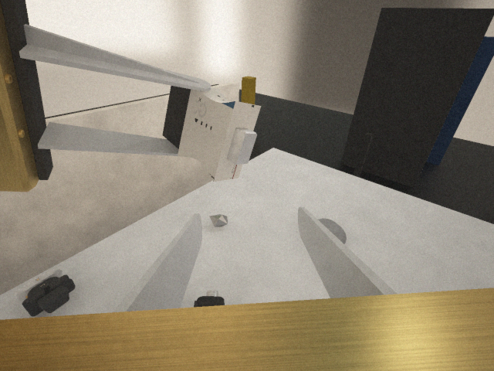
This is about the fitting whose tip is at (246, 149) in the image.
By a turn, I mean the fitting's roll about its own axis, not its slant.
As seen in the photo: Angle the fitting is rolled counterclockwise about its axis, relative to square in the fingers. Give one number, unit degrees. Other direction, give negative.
-9
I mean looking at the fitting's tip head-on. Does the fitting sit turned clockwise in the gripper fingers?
Yes
